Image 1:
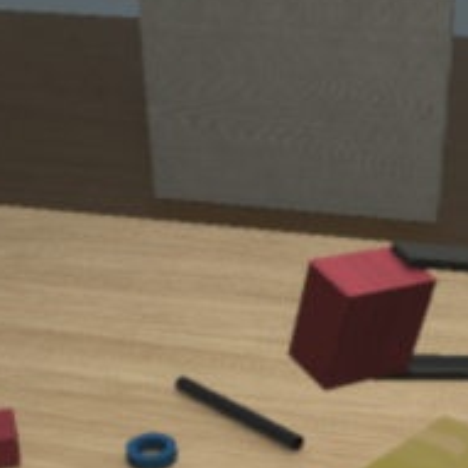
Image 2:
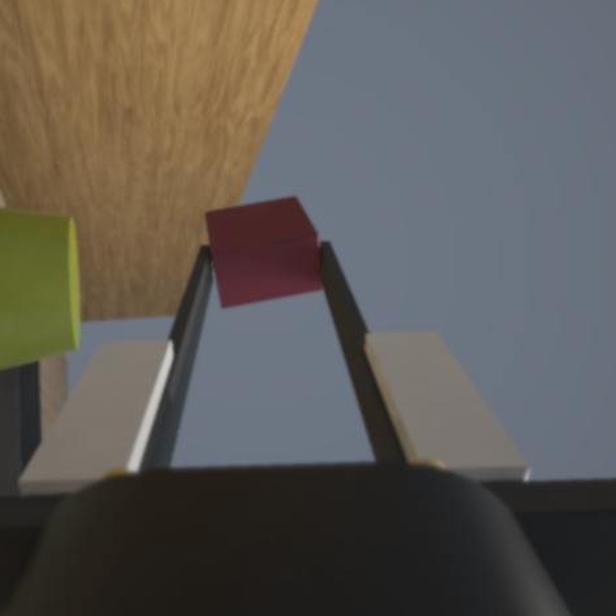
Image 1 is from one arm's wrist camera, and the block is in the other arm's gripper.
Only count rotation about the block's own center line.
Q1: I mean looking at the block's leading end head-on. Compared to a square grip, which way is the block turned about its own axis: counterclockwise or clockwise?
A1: Clockwise
